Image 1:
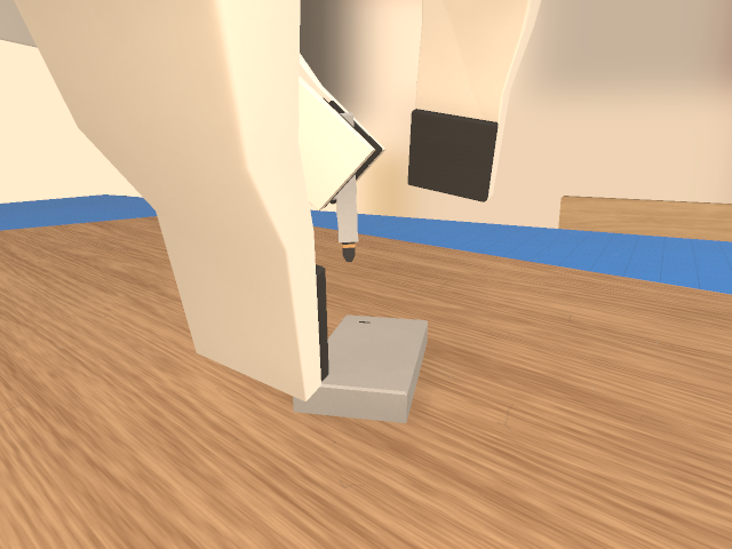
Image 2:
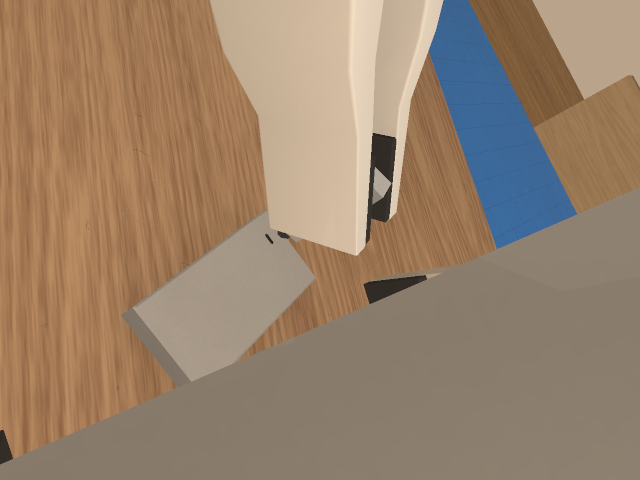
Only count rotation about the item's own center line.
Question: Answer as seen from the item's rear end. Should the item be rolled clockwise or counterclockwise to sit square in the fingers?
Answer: Clockwise
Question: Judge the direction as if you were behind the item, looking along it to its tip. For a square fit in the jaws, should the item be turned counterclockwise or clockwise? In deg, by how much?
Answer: Clockwise, 15 deg
